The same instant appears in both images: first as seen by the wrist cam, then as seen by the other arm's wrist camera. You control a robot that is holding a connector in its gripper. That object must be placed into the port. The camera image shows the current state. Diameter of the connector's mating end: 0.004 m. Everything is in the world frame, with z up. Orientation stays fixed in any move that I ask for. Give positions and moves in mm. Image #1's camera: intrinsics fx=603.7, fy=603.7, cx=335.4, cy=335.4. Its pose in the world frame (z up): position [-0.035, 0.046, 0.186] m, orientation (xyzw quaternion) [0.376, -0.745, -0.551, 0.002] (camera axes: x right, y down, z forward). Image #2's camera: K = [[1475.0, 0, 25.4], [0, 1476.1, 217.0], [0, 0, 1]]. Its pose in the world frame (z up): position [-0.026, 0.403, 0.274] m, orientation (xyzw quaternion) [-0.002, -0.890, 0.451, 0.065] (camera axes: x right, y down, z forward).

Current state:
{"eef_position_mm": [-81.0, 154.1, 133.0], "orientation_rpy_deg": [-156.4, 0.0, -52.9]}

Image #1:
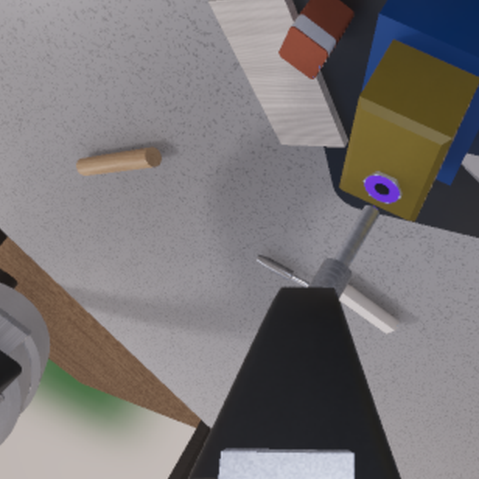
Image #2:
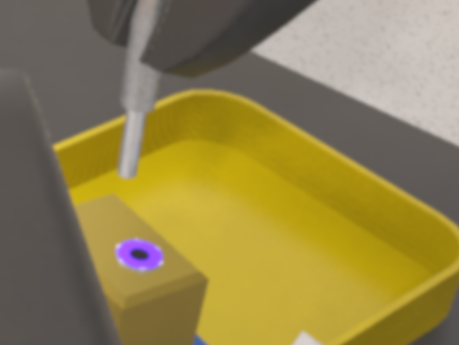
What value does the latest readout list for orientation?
[-156.4, 0.0, -52.9]

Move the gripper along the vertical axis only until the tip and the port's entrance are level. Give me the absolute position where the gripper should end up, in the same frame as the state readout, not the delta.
[-81.0, 154.1, 119.2]
